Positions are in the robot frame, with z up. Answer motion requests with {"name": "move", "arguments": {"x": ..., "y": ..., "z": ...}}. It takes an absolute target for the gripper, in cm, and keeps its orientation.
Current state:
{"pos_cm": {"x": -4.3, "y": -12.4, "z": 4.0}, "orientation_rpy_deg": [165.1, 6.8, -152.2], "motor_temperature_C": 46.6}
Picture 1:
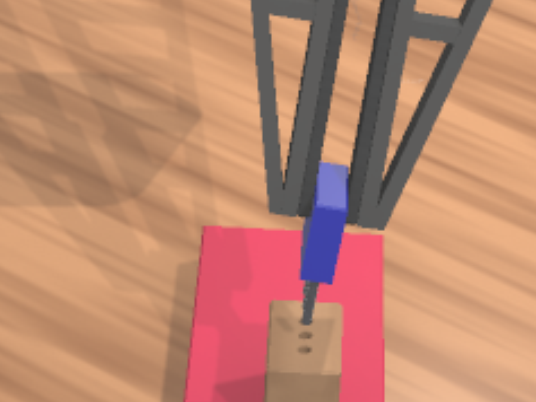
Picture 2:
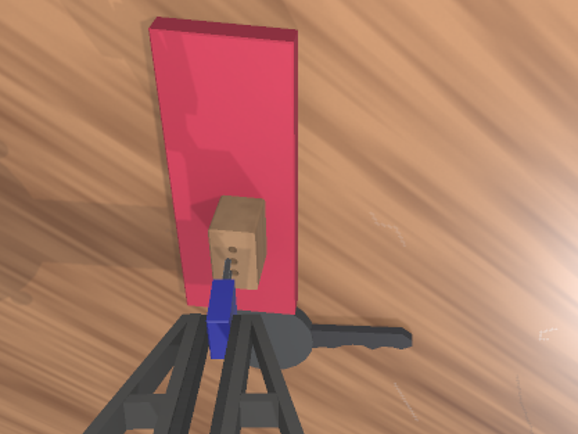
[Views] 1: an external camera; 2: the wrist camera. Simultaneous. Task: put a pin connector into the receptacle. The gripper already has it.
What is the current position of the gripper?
{"x": -4.3, "y": -12.4, "z": 4.0}
